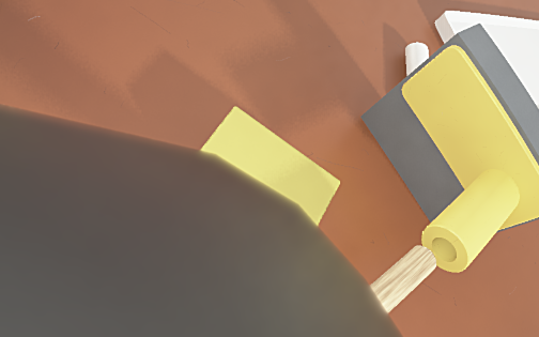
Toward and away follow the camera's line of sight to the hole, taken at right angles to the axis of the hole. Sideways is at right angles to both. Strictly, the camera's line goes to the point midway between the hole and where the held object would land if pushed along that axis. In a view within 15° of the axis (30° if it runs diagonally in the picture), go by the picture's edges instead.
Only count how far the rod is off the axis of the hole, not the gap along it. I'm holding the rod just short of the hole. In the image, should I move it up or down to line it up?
down

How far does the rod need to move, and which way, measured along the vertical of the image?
3 mm toward the bottom

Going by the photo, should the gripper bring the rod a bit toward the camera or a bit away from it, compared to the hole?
A bit toward the camera, 1 mm.

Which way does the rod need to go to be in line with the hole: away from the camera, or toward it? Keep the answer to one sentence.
It needs to go toward the camera.

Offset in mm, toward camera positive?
-1 mm
